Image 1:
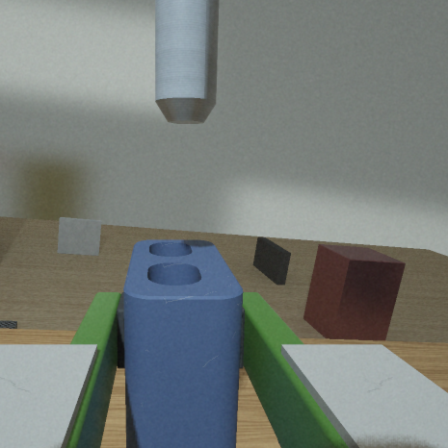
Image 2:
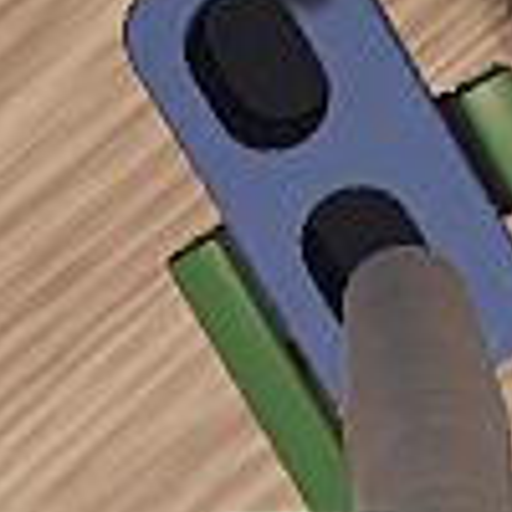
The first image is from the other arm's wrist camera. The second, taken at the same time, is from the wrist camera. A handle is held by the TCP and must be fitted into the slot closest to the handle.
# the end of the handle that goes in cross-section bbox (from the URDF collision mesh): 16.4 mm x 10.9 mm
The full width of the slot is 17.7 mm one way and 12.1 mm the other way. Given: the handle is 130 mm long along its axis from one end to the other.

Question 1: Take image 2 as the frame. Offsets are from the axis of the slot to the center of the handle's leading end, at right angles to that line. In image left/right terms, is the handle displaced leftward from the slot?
No

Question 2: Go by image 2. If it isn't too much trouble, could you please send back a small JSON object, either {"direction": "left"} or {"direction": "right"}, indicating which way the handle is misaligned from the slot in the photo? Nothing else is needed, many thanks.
{"direction": "right"}

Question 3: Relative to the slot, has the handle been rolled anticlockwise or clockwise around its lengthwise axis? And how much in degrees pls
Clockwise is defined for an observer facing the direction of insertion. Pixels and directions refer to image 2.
Clockwise, 23°

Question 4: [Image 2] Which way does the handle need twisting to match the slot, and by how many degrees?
Counterclockwise, 23°
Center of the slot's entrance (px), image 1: (173, 273)
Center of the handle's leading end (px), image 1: (186, 122)
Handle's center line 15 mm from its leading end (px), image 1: (187, 46)
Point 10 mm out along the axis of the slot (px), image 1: (174, 230)
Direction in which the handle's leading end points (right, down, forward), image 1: [0.00, 0.98, 0.19]
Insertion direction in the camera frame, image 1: [0.00, 0.98, 0.19]
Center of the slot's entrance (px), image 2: (373, 267)
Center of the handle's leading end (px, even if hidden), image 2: (408, 330)
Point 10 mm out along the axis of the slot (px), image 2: (374, 284)
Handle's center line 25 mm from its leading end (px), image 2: (419, 396)
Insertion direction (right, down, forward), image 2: [-0.01, -0.14, 0.99]
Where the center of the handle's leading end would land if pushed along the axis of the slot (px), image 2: (397, 266)
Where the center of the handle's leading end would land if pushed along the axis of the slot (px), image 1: (183, 274)
